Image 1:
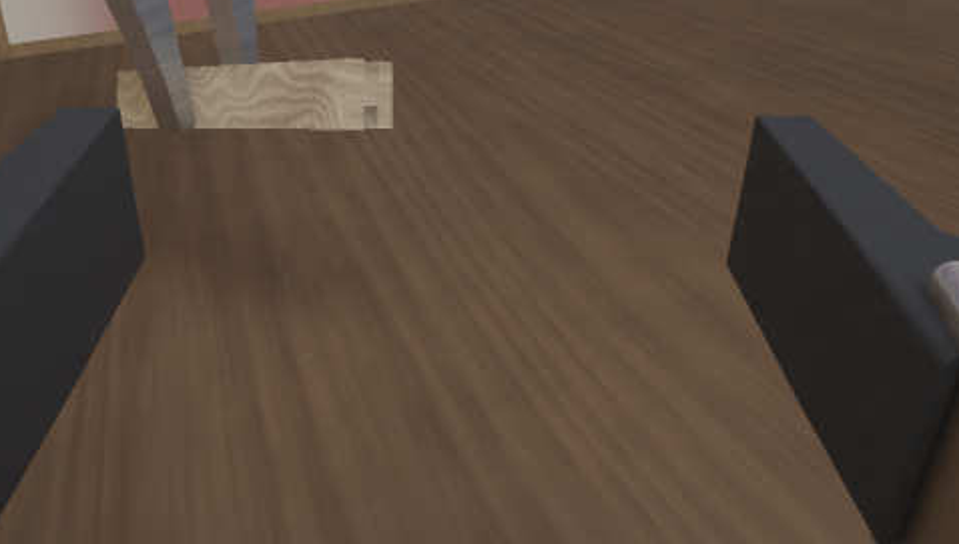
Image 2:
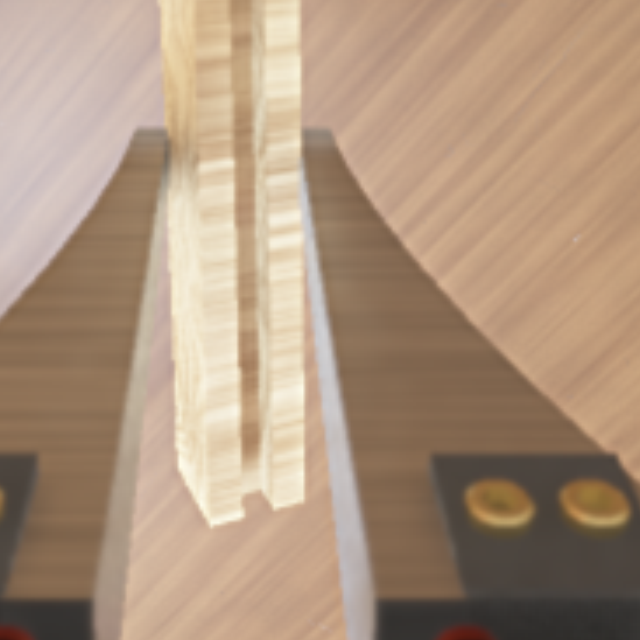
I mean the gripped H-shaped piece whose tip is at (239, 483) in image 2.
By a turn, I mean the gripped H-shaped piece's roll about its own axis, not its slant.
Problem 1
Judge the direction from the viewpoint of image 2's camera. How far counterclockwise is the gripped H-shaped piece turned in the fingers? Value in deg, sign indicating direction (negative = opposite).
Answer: 21
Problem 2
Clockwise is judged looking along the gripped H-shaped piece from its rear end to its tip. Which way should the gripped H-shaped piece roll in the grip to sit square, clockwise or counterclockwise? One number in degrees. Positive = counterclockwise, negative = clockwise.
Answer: -21
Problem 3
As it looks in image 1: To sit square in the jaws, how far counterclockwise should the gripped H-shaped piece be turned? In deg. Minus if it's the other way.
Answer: 21
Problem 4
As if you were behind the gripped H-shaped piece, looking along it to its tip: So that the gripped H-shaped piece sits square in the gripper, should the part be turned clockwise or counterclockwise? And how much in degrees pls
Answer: Clockwise, 21 deg
